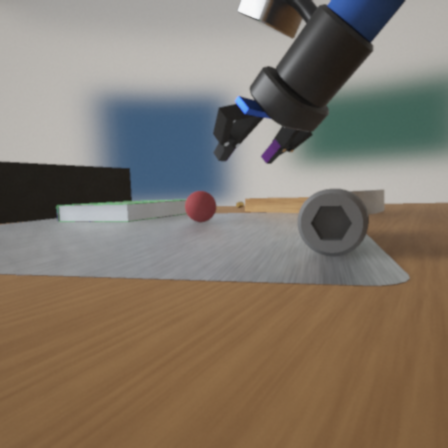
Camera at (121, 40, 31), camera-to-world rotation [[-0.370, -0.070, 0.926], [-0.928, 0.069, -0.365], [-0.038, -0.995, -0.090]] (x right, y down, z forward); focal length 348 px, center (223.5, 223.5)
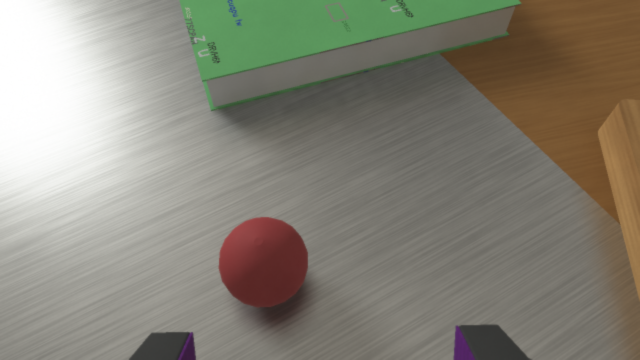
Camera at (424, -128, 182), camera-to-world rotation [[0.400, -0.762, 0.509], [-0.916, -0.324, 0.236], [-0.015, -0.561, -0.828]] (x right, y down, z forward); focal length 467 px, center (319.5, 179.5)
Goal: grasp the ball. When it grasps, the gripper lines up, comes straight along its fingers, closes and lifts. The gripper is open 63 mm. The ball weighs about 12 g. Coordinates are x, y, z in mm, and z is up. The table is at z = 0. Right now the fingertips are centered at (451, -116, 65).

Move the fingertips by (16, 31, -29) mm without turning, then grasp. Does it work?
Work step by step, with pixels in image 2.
Open fingertips: (160, 290) and (352, 286)
Their height above the table: 36 mm
Way in: clear.
Between the pads: nothing. They close 9 mm short of it.
Answer: No

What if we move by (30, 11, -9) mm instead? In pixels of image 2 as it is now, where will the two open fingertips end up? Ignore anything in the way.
(225, 248) and (436, 243)

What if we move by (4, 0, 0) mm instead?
(204, 336) and (458, 330)
